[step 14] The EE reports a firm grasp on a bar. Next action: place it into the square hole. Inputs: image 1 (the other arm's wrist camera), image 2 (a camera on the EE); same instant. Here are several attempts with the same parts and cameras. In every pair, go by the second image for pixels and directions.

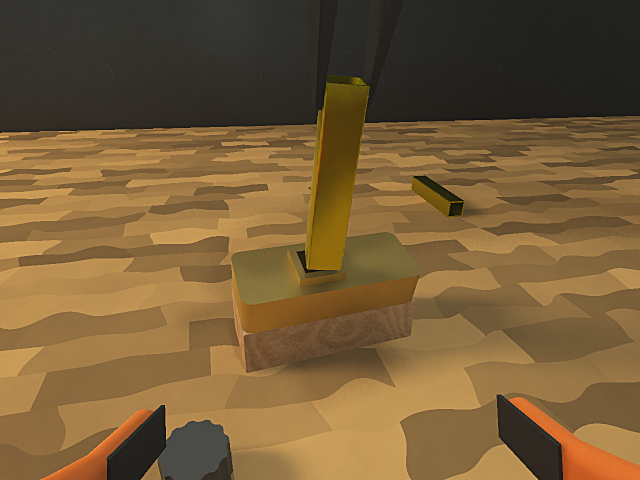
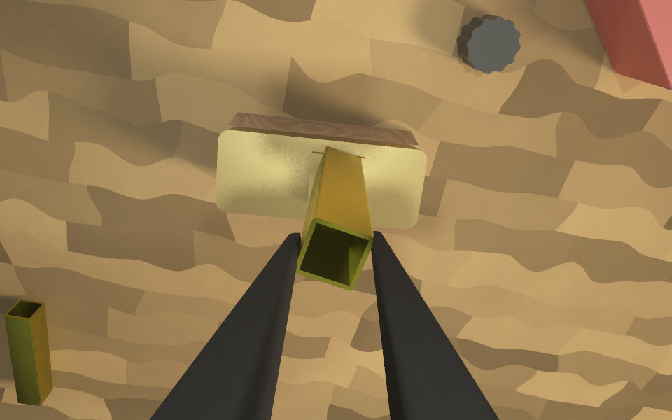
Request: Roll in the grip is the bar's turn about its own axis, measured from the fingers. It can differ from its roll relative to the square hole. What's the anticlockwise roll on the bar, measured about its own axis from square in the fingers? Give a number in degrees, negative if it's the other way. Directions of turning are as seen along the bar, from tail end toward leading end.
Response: -22
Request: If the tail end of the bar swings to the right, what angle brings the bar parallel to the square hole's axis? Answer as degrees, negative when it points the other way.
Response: 3
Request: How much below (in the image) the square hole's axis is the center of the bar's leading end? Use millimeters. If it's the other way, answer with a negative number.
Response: -8
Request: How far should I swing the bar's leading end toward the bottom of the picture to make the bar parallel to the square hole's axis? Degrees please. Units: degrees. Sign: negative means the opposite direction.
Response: 5
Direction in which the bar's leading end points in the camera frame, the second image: [0.02, -0.34, 0.94]

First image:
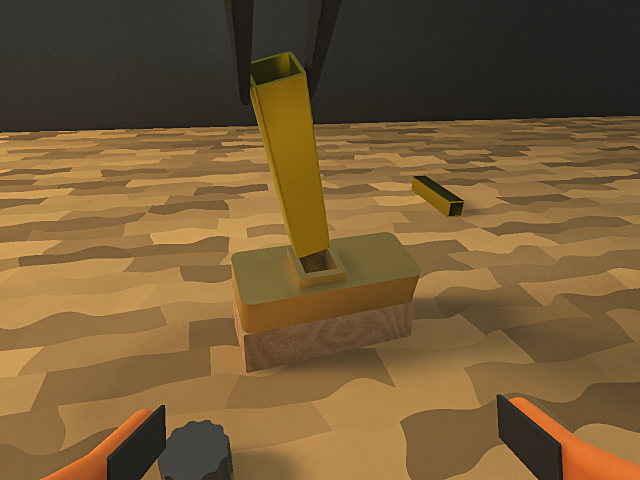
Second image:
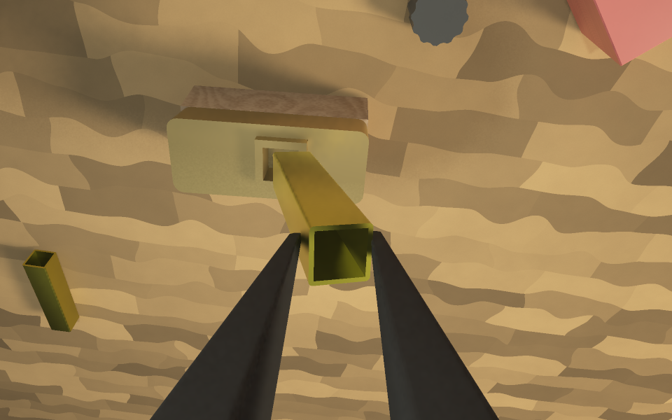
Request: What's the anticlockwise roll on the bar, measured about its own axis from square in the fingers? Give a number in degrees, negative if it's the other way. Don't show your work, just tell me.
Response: -4
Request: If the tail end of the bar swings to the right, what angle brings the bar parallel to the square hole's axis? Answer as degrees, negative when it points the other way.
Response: -12
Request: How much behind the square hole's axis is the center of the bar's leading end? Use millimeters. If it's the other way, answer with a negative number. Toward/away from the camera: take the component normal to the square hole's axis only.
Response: -10
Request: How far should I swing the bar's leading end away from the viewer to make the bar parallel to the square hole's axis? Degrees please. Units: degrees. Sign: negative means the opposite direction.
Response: -13
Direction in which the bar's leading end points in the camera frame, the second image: [-0.24, -0.33, 0.91]

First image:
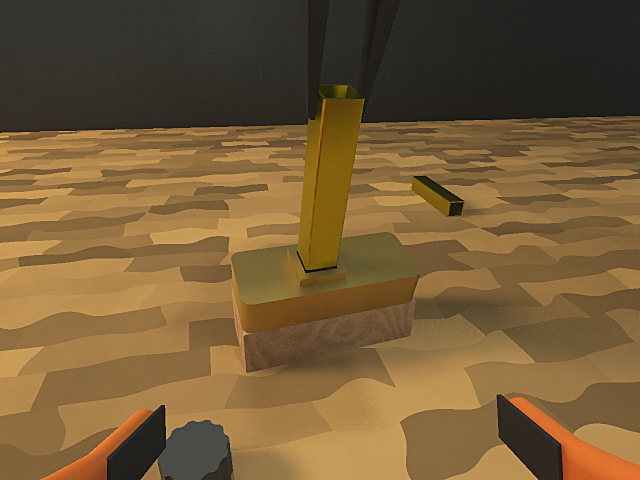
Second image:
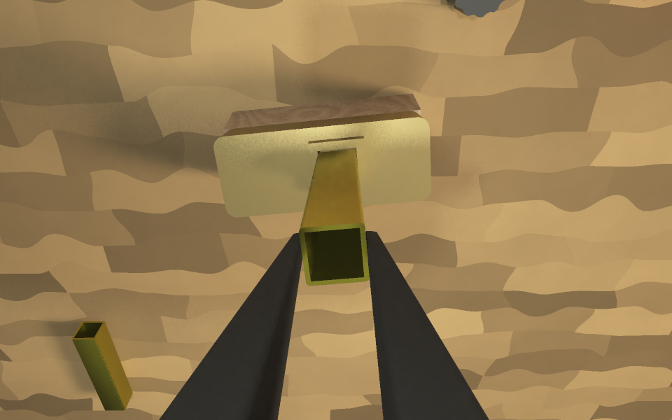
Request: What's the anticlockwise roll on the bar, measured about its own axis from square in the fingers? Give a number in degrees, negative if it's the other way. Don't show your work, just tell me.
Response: 4
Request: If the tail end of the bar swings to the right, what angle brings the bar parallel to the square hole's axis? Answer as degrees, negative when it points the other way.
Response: 0
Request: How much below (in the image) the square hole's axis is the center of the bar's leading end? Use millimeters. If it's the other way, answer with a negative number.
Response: 0
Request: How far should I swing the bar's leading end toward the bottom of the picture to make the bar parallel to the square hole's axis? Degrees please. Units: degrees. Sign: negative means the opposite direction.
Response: 0
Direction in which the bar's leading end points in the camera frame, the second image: [0.02, -0.34, 0.94]
